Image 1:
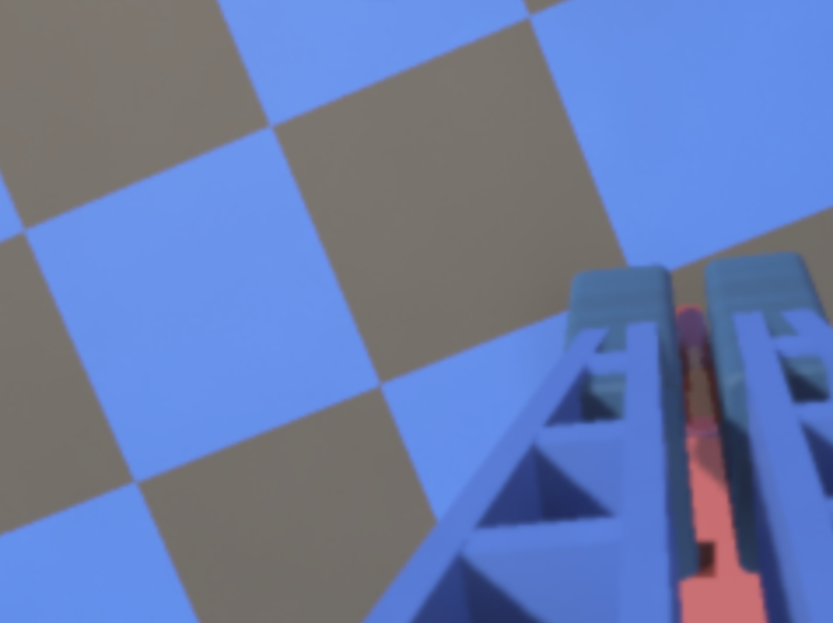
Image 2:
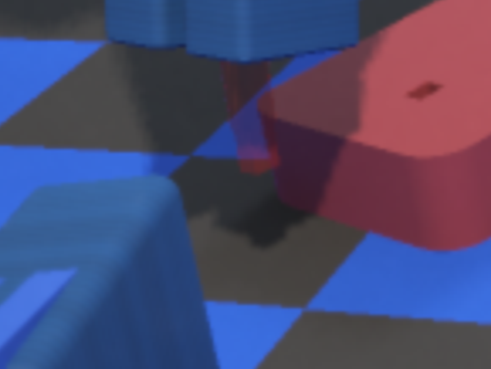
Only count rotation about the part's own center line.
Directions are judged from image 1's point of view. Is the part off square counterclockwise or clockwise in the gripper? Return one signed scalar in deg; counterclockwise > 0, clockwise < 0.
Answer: 0
